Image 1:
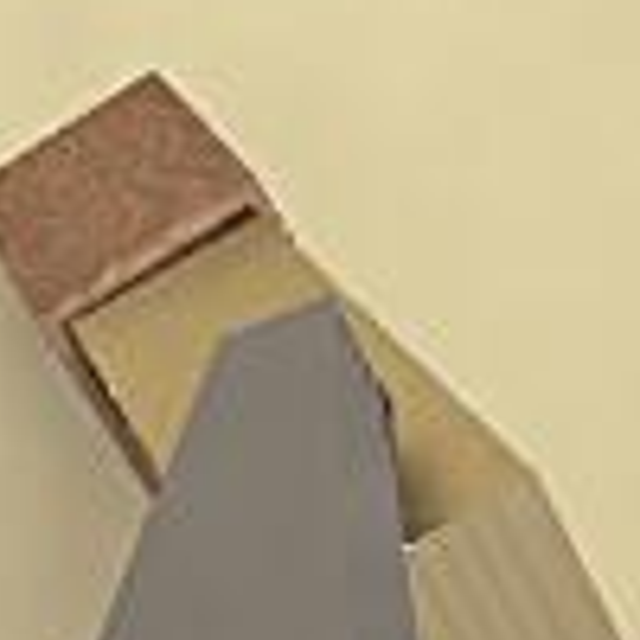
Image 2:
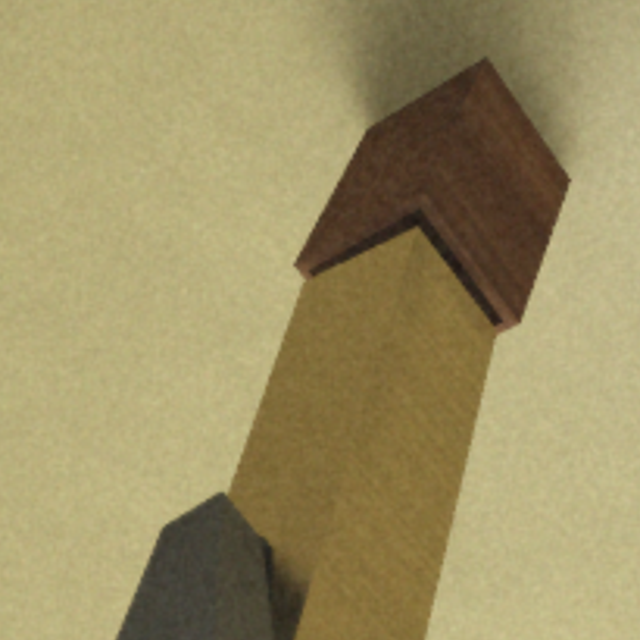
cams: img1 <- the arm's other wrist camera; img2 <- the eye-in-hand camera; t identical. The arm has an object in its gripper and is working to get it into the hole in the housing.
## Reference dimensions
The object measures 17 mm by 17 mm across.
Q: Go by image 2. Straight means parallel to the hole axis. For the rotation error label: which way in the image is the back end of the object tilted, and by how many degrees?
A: Right, 5.0°
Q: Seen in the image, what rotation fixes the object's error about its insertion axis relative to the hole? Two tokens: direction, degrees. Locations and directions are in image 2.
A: anticlockwise 2.9
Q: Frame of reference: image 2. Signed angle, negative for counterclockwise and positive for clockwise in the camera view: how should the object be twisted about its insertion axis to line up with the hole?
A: -2.9°
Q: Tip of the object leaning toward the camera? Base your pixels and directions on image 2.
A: Yes
